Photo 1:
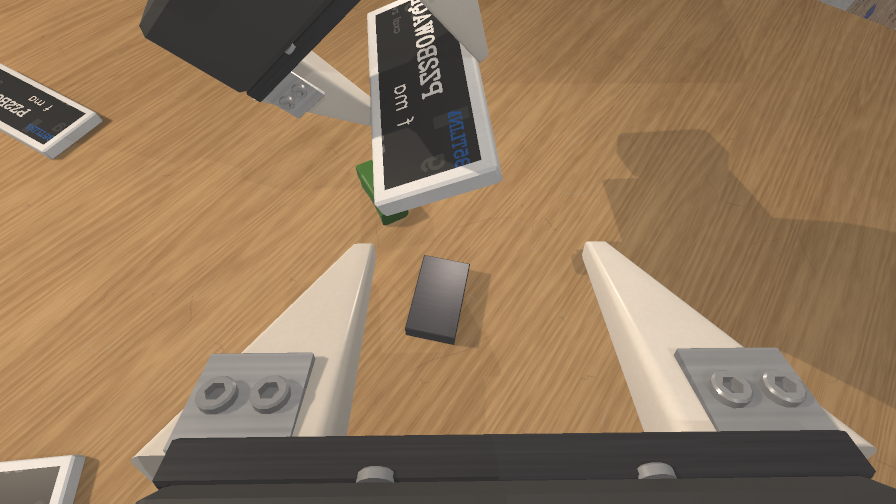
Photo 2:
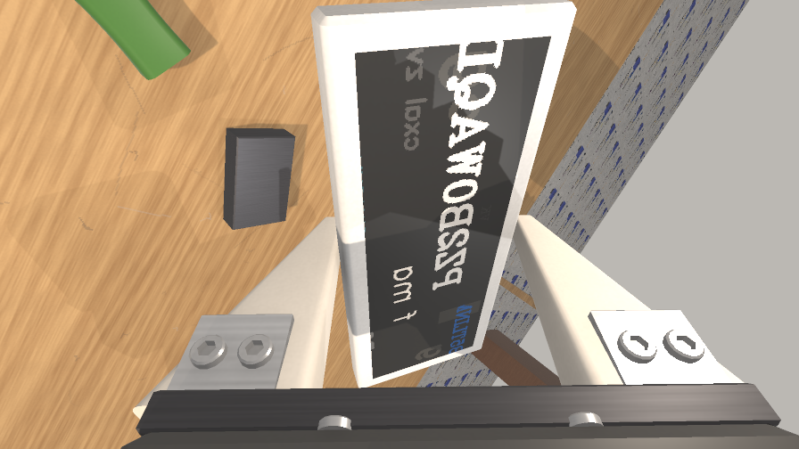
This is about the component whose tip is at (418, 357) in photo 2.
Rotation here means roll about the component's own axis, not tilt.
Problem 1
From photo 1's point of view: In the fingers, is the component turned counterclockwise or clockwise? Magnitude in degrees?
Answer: Clockwise, 19 degrees
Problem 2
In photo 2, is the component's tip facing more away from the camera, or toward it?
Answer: Away
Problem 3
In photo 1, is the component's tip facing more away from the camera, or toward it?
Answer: Toward
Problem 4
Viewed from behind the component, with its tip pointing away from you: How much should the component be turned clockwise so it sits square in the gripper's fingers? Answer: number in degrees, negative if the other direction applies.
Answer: 19
